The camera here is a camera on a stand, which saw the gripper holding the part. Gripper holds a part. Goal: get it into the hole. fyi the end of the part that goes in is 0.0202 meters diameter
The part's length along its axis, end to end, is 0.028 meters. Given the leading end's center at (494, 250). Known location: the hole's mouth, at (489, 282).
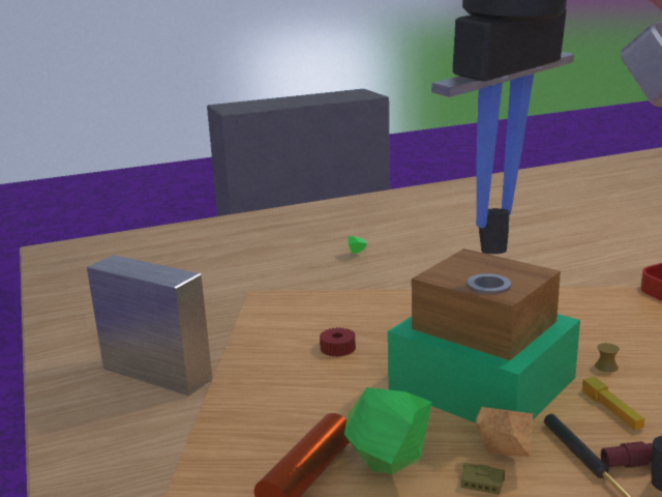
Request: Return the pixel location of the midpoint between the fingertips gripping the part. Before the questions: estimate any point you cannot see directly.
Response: (493, 221)
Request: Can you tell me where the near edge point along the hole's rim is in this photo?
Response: (488, 288)
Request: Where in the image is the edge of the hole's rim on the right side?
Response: (504, 282)
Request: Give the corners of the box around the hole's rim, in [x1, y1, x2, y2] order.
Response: [473, 276, 504, 288]
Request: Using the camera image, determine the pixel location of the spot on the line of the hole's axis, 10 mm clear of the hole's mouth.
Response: (489, 268)
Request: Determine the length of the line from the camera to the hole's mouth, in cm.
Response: 54.4 cm
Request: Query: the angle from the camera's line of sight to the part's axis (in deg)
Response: 74.8°
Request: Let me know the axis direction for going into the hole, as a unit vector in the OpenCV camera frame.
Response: [0.04, 0.93, 0.36]
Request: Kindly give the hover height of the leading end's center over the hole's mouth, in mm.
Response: 20.7 mm
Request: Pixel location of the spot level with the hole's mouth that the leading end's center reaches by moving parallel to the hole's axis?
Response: (493, 278)
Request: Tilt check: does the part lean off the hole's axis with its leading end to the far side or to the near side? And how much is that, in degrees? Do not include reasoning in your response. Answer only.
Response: Near side, 5.9°
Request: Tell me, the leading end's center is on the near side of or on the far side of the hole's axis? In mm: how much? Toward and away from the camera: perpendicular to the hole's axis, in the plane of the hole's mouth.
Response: Far side, 7.0 mm
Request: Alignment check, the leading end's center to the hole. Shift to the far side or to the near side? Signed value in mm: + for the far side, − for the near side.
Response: -7.0
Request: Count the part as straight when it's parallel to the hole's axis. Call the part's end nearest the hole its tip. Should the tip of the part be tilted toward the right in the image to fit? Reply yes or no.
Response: no
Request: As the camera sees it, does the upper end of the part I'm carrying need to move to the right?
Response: Yes
